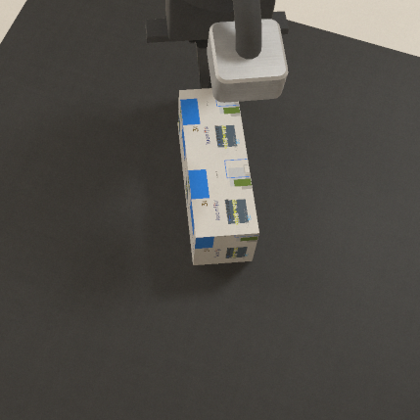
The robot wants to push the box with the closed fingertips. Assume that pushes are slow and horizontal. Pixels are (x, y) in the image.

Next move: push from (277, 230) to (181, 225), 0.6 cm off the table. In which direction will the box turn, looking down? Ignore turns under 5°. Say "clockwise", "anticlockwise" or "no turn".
clockwise
